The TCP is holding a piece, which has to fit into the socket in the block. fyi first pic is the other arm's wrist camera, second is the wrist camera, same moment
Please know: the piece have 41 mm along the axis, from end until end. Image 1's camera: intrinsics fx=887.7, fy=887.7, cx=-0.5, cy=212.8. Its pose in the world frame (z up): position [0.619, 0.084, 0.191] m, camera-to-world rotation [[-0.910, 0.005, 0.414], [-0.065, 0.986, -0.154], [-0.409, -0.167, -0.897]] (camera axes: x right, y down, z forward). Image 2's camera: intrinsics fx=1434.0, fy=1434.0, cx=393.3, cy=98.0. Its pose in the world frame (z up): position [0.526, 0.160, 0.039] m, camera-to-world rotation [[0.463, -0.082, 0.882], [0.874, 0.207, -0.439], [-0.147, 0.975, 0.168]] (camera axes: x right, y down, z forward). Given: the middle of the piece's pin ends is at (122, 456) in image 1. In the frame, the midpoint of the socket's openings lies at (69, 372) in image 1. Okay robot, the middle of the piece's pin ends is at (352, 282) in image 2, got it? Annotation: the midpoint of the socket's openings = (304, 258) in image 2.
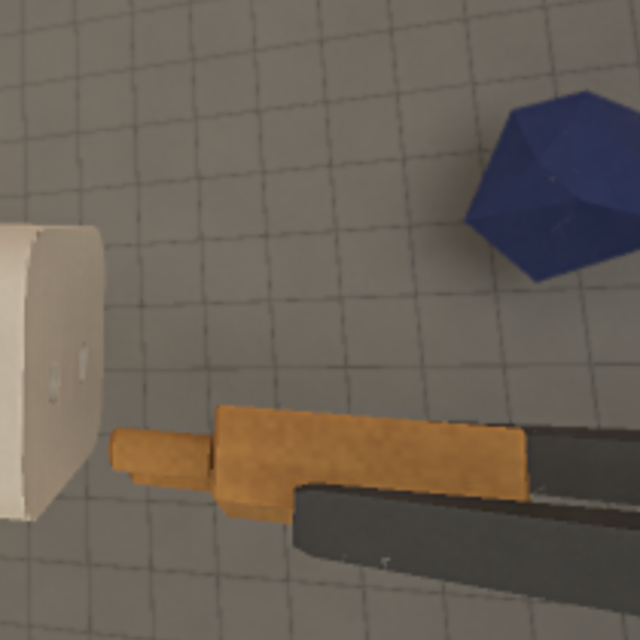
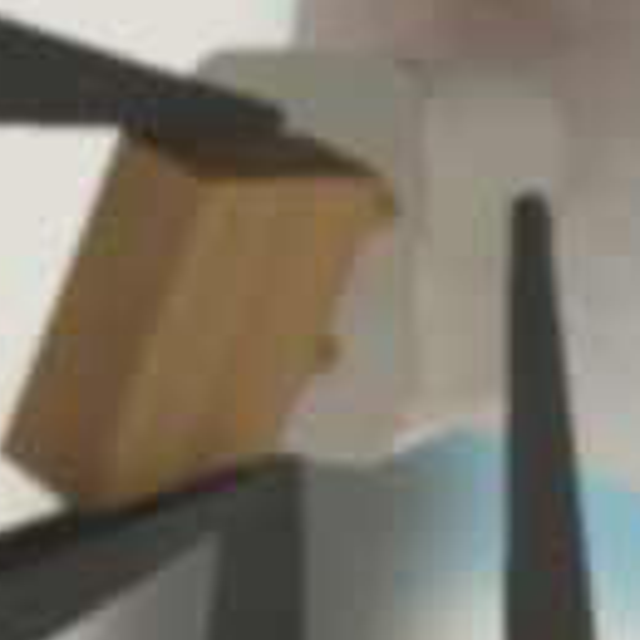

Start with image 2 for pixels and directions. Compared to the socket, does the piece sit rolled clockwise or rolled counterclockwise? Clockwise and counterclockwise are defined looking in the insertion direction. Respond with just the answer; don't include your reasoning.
Clockwise
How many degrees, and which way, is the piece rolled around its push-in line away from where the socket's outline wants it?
20.9° clockwise.
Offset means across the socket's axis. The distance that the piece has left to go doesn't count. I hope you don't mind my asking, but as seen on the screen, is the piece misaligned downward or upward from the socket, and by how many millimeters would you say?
Downward, 3 mm
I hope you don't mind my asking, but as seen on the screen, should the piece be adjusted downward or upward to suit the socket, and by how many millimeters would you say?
Upward, 3 mm
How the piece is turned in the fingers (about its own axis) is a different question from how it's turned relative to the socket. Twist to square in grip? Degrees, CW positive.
-20.9°
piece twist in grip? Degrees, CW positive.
+20.9°
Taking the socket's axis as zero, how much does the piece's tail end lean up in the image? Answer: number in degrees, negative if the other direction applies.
0.0
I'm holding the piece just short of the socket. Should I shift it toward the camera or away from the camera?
I should shift it away from the camera.
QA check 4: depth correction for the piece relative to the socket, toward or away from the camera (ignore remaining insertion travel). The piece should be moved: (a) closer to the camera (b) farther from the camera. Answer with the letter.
b
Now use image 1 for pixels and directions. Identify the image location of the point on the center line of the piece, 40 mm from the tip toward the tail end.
(486, 492)
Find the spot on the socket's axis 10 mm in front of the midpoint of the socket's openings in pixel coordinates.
(148, 378)
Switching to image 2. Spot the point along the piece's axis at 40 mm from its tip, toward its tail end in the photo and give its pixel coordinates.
(106, 323)
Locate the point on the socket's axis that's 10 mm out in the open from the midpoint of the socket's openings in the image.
(256, 264)
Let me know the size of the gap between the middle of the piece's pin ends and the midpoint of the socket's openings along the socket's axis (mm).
7 mm
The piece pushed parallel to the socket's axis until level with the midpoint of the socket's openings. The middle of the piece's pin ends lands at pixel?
(383, 277)
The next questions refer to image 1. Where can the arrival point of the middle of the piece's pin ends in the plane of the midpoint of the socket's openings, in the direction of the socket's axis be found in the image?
(66, 451)
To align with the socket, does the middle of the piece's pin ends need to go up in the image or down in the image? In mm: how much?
Up, 10 mm
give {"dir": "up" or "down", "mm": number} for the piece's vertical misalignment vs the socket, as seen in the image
{"dir": "down", "mm": 10}
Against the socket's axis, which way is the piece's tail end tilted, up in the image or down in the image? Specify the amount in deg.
0.0°
